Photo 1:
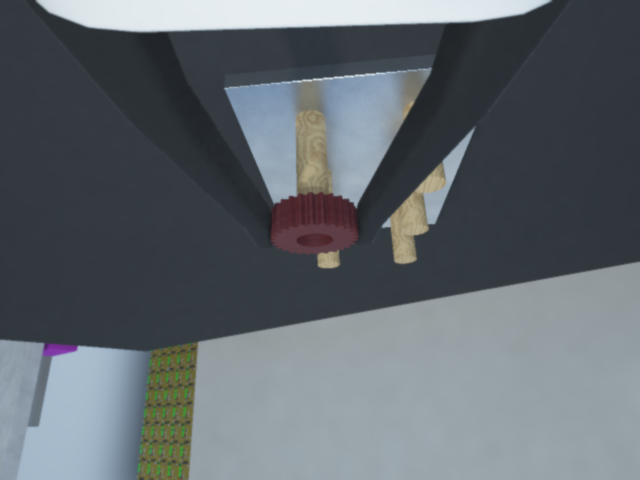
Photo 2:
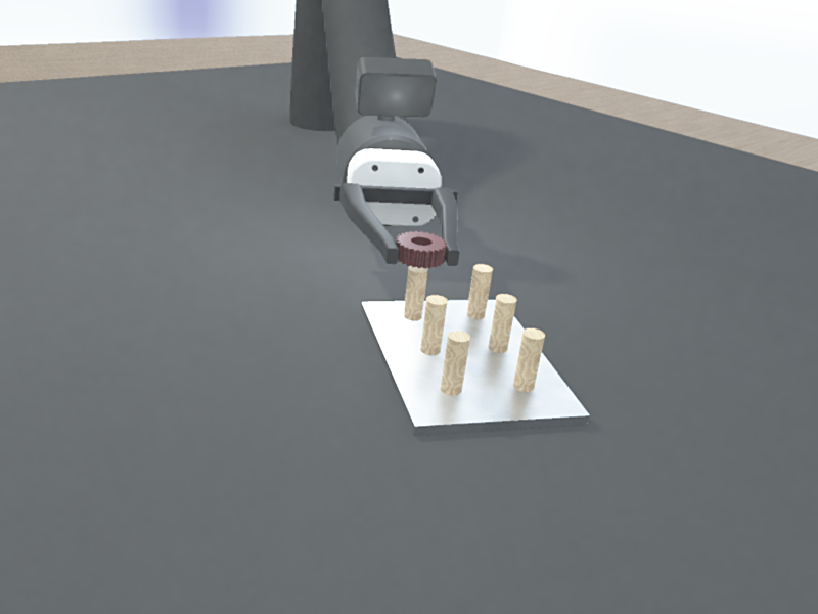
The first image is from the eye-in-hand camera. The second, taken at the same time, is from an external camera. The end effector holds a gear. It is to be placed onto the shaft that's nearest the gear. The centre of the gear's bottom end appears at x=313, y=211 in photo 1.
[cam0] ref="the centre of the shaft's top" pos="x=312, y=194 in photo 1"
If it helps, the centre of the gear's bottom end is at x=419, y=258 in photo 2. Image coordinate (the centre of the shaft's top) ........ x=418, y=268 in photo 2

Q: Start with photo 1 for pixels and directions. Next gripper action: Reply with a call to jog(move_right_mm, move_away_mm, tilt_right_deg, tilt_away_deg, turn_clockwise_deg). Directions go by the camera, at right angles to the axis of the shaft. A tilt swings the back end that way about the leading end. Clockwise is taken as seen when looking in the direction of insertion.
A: jog(-0.1, 0.0, 0, -1, 0)
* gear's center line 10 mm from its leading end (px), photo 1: x=314, y=236
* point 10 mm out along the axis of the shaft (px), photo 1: x=313, y=218
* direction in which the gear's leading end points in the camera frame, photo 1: [-0.04, -0.93, 0.36]
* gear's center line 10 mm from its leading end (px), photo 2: x=421, y=243
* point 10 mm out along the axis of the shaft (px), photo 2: x=419, y=254
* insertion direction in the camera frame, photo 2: [-0.10, 0.89, 0.44]
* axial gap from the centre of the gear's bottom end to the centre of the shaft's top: 7.4 mm
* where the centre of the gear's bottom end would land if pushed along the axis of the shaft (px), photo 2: x=418, y=268
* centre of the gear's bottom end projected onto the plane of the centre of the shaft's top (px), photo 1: x=313, y=194
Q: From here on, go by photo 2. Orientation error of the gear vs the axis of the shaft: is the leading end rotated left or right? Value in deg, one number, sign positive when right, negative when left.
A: 0
